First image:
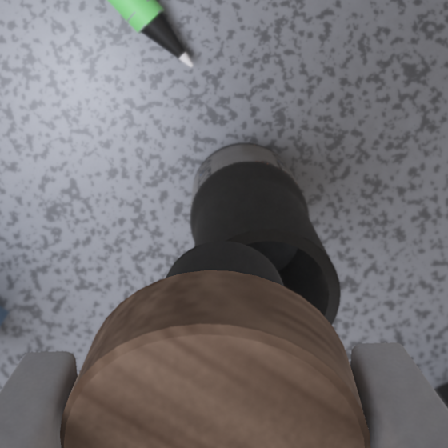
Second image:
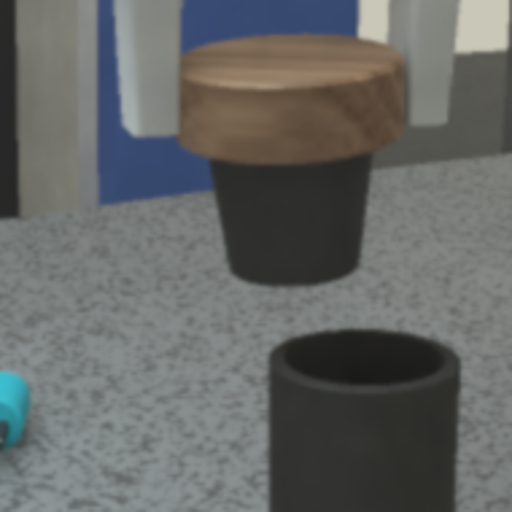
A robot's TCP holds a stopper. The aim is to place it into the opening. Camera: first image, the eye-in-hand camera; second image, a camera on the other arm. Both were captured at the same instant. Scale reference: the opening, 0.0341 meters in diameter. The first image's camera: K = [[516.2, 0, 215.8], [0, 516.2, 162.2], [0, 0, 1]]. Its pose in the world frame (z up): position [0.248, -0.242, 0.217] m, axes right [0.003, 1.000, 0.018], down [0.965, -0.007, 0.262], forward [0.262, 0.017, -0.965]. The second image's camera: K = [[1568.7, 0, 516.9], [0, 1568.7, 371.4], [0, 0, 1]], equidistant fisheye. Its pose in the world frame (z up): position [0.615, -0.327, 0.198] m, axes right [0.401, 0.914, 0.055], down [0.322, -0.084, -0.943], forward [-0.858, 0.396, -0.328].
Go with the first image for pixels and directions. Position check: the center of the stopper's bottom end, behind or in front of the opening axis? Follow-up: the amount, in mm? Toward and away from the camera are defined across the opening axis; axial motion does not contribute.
in front, 13.3 mm
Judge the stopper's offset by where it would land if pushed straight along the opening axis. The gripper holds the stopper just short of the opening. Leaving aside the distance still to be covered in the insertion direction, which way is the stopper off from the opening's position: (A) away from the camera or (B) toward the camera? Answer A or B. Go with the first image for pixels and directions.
B
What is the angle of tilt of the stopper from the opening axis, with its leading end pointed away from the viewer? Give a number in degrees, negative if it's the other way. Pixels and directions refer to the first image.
-2.7
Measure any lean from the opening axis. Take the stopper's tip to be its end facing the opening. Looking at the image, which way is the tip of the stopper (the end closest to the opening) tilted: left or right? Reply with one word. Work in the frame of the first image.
right
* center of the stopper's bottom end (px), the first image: (223, 294)
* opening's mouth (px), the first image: (266, 299)
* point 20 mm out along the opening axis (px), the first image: (275, 343)
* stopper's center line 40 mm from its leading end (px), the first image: (214, 435)
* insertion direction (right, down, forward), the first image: [-0.02, -0.26, 0.96]
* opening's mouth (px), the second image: (364, 357)
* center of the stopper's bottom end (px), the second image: (294, 264)
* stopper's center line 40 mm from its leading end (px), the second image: (288, 78)
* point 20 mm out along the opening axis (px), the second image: (367, 265)
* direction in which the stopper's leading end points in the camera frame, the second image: [-0.02, 0.91, 0.40]
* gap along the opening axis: 18.0 mm
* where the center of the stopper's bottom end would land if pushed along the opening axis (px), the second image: (293, 345)
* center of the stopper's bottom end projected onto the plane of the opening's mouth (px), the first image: (221, 260)
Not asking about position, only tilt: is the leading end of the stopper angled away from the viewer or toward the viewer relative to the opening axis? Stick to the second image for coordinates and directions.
away
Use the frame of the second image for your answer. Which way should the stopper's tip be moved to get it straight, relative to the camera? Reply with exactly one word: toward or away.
toward
